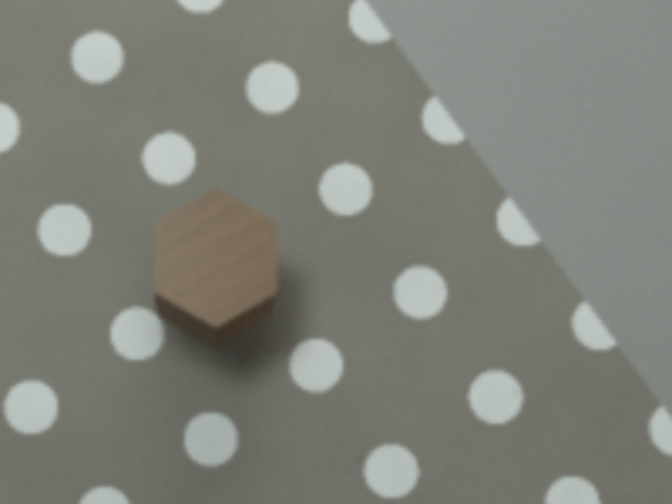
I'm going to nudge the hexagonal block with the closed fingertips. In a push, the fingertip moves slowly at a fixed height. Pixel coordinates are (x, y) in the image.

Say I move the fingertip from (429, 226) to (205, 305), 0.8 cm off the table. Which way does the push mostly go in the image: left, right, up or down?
left

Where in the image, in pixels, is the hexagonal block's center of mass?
(214, 270)

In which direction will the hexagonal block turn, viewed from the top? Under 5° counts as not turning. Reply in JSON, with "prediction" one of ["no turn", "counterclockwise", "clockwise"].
{"prediction": "clockwise"}
